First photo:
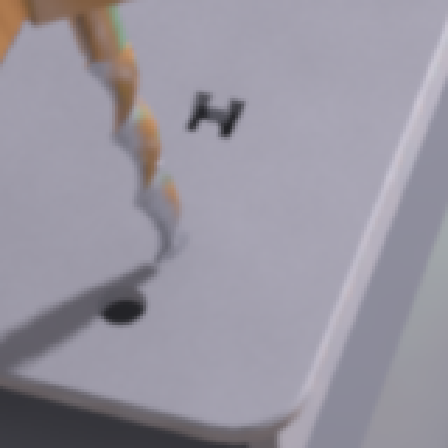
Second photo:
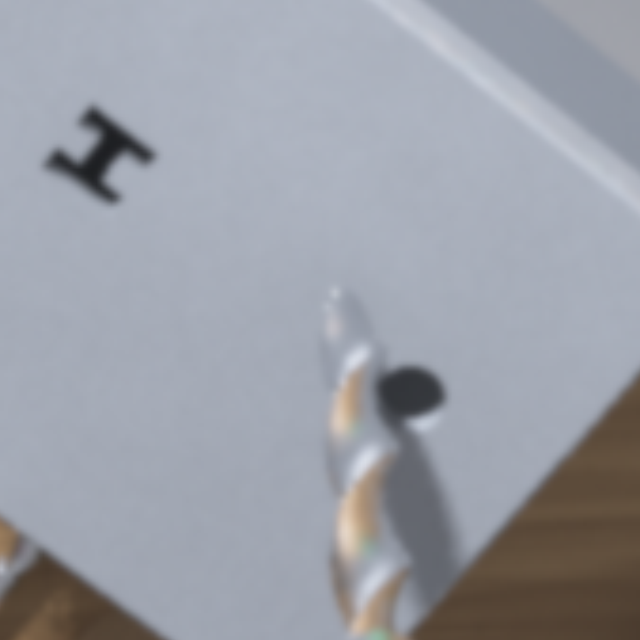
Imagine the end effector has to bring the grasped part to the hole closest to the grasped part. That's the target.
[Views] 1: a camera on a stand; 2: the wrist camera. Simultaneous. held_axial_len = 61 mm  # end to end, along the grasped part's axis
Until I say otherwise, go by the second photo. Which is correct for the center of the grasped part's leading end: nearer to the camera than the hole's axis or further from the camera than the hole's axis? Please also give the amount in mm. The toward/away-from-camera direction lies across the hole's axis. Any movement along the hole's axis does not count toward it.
6 mm nearer

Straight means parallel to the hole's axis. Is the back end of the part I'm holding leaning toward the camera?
No.

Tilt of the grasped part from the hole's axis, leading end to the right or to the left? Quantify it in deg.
8° left

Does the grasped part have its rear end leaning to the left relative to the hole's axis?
No
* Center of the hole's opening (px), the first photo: (122, 305)
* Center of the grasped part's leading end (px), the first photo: (171, 248)
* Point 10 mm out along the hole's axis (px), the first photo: (112, 236)
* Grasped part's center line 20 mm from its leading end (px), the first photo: (133, 132)
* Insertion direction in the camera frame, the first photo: [0.04, 0.71, 0.71]
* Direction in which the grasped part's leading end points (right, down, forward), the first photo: [0.12, 0.58, 0.81]
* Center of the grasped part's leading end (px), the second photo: (351, 315)
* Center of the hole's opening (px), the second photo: (410, 398)
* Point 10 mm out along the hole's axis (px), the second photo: (401, 469)
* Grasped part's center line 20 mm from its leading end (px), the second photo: (365, 501)
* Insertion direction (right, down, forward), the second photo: [0.01, -0.22, 0.98]
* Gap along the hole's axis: 1 mm
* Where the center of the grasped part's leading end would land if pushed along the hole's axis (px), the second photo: (353, 307)
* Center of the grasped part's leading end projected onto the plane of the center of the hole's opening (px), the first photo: (173, 257)

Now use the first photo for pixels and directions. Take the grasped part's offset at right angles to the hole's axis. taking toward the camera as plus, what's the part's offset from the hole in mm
-5 mm

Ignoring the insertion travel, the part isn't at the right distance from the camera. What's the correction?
Bring it closer to the camera.
